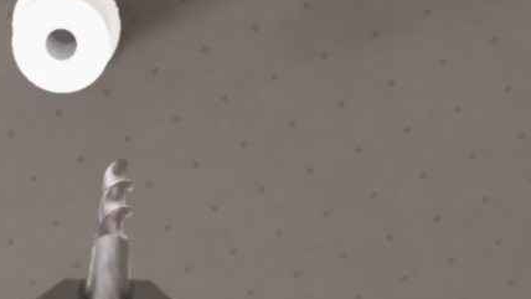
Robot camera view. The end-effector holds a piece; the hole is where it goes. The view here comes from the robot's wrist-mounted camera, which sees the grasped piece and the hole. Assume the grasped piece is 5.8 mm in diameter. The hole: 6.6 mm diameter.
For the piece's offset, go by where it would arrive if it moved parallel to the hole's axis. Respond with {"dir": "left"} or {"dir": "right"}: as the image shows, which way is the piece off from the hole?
{"dir": "right"}
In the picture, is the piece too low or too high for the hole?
It's too low in the picture.
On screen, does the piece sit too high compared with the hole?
No
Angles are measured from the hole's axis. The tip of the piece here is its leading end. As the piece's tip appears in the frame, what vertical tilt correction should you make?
Tip tilted up
